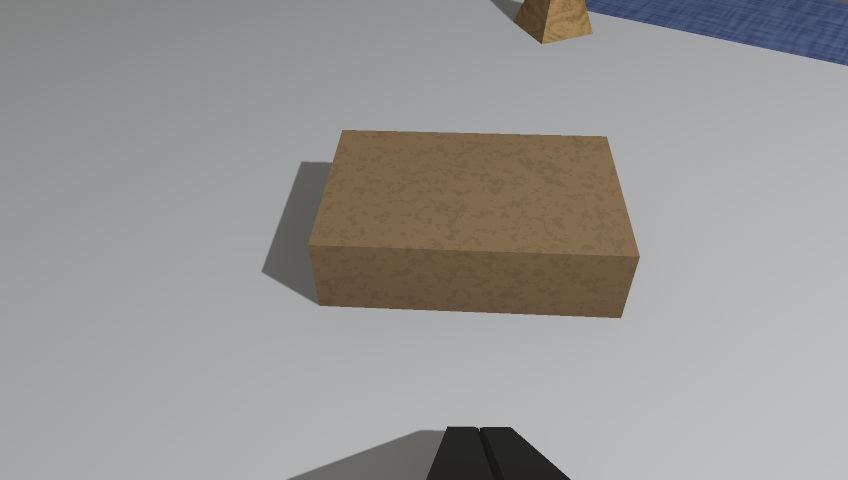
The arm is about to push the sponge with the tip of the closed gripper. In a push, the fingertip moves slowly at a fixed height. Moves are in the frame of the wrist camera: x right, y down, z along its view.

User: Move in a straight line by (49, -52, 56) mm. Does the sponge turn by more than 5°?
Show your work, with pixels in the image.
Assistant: The push goes from (478, 440) to (605, 237).
In the image, it goes mostly up.
The center of mass is at (470, 216). Projected to the push's height, it's at (469, 232).
The push's line passes right of the center of mass.
Pushing up, right of the center of mass, turns it counterclockwise.
Answer: Yes

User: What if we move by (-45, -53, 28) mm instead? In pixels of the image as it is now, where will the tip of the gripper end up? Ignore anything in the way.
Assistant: (321, 233)
